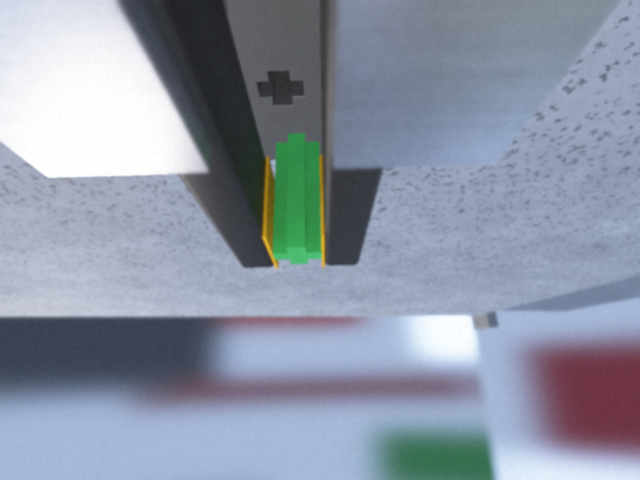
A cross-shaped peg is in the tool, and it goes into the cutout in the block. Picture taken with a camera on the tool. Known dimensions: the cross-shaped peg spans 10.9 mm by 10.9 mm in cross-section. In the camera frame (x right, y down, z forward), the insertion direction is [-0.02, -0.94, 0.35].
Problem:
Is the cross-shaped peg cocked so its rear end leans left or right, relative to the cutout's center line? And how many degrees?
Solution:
0°

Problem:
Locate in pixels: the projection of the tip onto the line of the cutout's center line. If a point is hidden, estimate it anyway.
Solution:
[280, 141]

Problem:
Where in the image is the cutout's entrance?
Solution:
[281, 89]

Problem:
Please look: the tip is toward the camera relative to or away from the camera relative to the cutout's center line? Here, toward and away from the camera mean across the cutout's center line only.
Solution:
Away

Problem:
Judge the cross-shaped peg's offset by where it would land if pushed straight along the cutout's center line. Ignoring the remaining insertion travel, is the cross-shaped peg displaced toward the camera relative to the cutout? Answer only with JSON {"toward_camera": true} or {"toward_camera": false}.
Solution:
{"toward_camera": false}

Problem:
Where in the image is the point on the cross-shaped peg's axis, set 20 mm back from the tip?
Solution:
[298, 216]

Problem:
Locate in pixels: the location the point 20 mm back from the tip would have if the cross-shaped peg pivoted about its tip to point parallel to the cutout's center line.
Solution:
[298, 217]

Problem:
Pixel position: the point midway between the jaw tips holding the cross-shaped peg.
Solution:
[300, 233]

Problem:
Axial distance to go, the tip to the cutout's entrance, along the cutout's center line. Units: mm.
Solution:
16.8 mm

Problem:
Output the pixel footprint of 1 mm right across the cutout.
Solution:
3.7

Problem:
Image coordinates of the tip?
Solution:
[298, 147]

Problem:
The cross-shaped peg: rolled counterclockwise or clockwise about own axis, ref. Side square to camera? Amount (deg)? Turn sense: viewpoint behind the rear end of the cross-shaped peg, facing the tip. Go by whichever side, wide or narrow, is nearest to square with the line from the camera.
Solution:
Counterclockwise, 4°

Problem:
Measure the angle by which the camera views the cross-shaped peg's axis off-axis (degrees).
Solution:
53°

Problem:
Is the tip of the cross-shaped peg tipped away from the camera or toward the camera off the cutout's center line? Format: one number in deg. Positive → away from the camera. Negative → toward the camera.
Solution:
2

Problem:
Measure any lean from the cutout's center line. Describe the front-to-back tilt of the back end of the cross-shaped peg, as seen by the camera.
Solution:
Leaning toward the camera
